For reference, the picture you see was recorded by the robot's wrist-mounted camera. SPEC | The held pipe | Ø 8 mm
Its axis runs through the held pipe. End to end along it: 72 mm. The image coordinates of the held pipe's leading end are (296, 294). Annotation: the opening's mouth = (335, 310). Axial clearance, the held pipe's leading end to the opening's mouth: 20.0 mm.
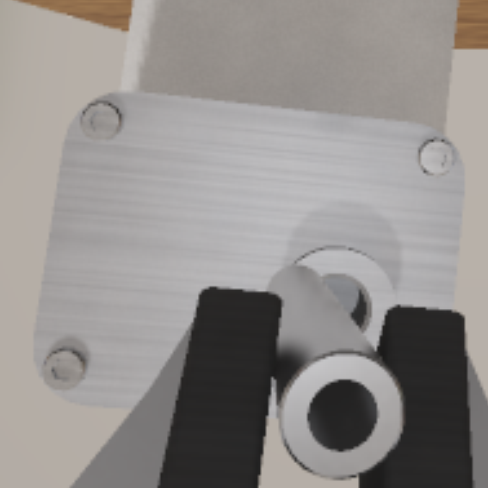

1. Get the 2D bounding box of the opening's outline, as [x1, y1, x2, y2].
[303, 278, 367, 342]
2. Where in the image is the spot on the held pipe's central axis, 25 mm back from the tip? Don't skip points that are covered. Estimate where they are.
(305, 318)
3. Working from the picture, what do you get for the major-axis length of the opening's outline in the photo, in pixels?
65 px
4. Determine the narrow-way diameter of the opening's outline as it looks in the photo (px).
63 px
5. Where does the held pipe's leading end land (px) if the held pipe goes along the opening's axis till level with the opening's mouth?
(297, 282)
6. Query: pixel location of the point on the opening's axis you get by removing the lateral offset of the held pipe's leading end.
(339, 326)
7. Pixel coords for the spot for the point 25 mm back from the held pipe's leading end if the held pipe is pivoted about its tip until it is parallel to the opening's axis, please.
(293, 315)
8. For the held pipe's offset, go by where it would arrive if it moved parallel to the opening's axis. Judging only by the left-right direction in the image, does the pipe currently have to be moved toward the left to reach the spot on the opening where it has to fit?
No
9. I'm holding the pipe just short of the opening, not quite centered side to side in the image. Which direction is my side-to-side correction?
Rightward.
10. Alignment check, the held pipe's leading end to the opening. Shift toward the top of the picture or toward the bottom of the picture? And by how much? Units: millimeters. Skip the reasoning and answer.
Down, 4.4 mm
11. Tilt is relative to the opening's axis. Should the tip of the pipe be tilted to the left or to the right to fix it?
The tip should be tilted to the right.
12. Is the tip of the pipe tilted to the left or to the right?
The tip is tilted to the left.
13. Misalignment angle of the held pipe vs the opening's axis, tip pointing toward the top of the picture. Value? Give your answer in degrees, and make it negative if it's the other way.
+1
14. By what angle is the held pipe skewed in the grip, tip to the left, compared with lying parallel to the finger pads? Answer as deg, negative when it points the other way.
+2
